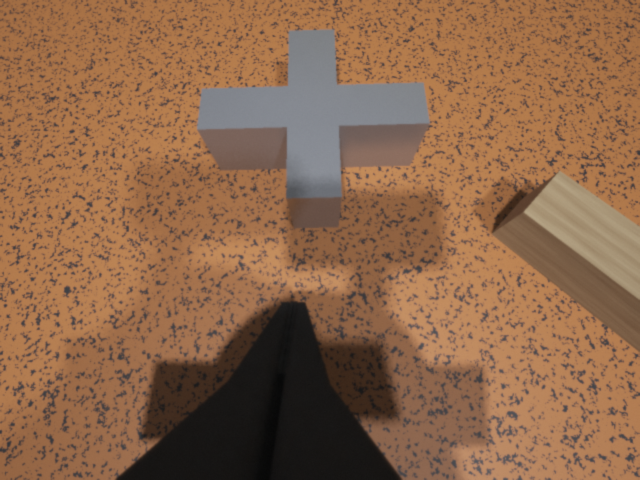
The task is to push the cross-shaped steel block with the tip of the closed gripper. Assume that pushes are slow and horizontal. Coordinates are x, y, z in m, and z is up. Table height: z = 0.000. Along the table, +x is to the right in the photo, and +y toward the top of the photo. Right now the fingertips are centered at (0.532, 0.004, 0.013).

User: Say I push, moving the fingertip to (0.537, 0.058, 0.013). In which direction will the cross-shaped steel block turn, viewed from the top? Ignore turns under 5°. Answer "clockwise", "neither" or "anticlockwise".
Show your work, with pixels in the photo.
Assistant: The push goes from (294, 323) to (312, 177).
In the photo, it goes mostly up.
The center of mass is at (313, 130).
The push's line passes through the center of mass.
Pushing up, through the center of mass, slides it with almost no turn.
Answer: neither

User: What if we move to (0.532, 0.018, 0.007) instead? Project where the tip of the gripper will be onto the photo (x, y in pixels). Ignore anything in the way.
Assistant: (297, 285)
